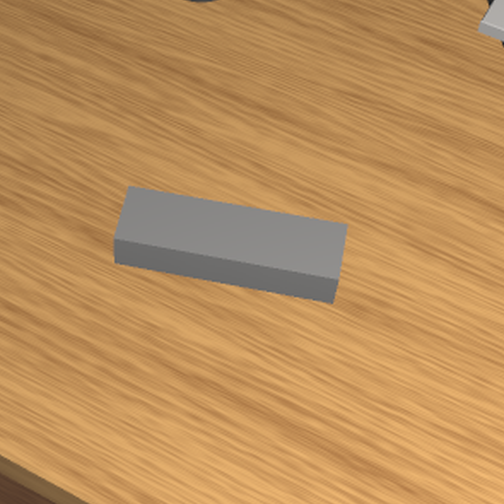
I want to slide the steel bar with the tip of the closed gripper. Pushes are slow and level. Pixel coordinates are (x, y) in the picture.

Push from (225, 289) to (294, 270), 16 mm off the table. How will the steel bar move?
It slides, and turns counterclockwise by about 15° (seen from above).
